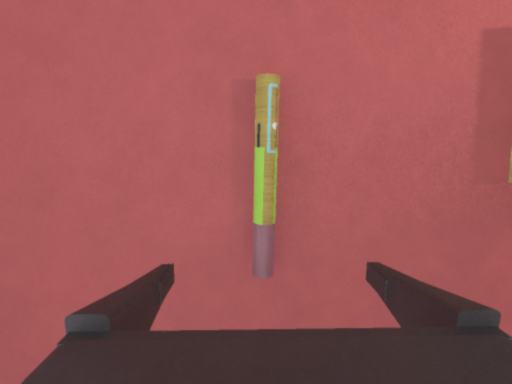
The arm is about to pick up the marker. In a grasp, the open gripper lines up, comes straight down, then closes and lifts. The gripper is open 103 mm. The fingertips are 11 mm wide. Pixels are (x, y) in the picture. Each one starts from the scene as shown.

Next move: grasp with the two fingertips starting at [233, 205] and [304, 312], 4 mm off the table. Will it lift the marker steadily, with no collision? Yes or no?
No

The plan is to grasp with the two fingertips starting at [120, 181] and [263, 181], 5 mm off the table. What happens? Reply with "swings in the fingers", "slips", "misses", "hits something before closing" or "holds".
hits something before closing

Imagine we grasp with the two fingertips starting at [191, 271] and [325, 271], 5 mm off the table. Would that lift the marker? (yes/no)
yes
